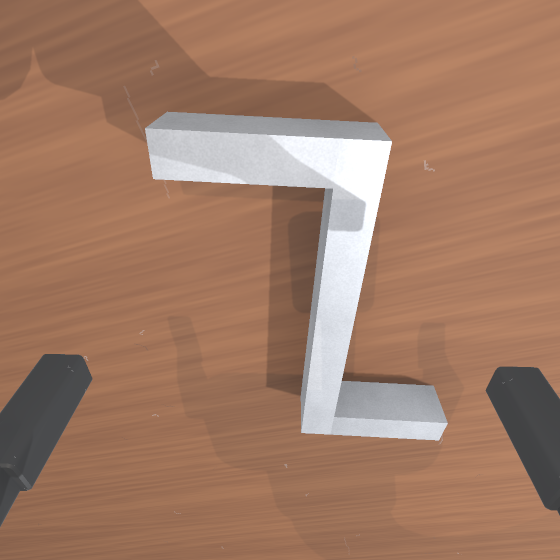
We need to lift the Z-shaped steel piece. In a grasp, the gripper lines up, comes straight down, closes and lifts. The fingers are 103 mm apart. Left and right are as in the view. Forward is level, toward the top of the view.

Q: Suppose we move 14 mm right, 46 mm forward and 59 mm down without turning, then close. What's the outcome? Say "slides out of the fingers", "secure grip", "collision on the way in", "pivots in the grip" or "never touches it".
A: collision on the way in

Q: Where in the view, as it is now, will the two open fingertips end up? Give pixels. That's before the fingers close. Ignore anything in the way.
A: (174, 127) and (503, 131)

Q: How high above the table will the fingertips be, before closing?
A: 9 mm

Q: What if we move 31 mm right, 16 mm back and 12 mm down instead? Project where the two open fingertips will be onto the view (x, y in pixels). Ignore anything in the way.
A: (221, 372) and (559, 382)

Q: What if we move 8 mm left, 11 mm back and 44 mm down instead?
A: (128, 297) and (405, 304)
